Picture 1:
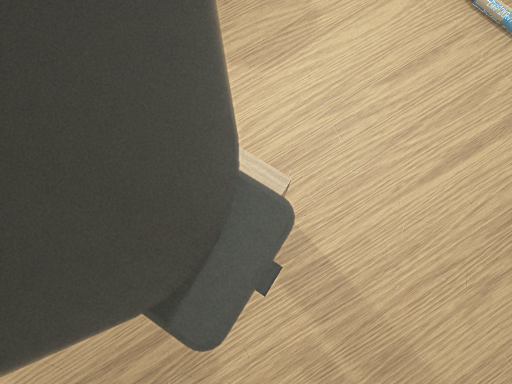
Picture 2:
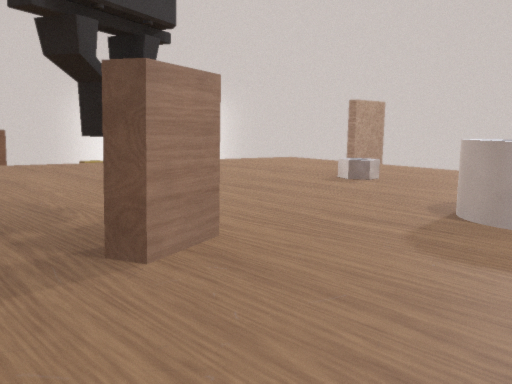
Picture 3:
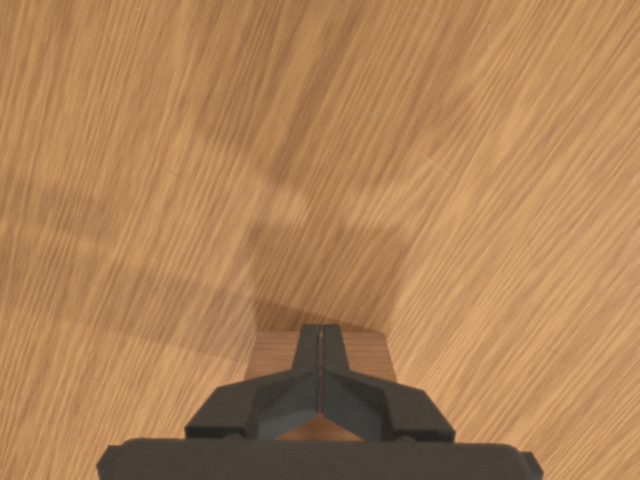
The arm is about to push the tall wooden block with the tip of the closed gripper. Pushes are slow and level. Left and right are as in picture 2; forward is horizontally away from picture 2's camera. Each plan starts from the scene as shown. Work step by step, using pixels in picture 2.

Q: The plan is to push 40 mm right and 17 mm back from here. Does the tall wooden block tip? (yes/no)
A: Center of mass: (167, 158)
Path: (104, 136) to (187, 139)
The push is 47 mm up, and the edge of the base is 10 mm past the center of mass.
Tipping takes table friction over about 0.2, and most tables have more.
Answer: yes

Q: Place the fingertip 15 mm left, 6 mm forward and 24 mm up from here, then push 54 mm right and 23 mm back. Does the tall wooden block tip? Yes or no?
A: Center of mass: (167, 158)
Path: (75, 83) to (184, 82)
The push is 71 mm up, and the edge of the base is 10 mm past the center of mass.
Tipping takes table friction over about 0.1, and most tables have more.
Answer: Yes
